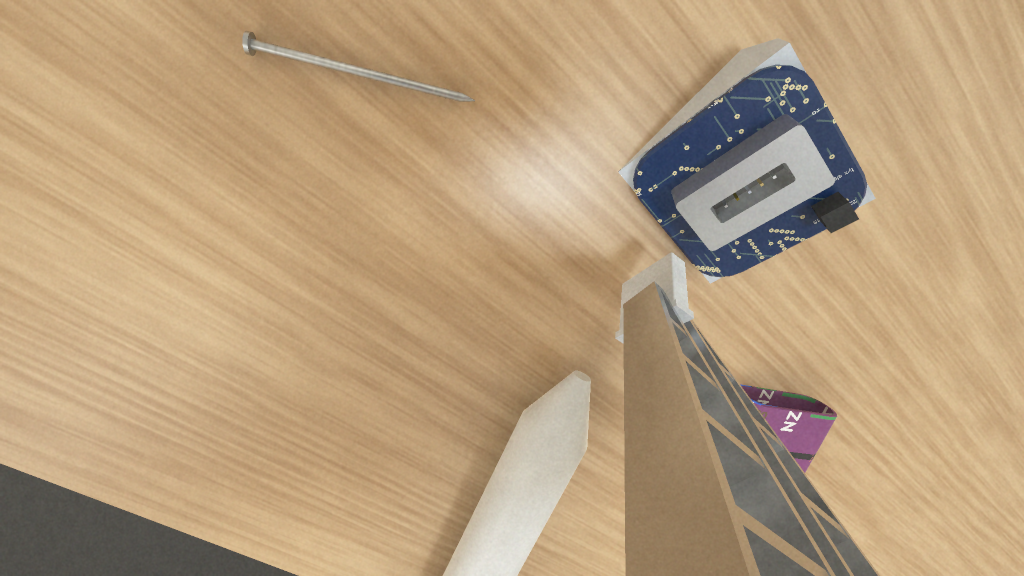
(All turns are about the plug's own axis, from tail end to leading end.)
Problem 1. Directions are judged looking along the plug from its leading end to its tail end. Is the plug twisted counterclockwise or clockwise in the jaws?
clockwise

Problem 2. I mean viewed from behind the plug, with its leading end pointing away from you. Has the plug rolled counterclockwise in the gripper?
yes

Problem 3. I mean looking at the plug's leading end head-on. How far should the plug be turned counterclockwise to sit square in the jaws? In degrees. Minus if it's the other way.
7
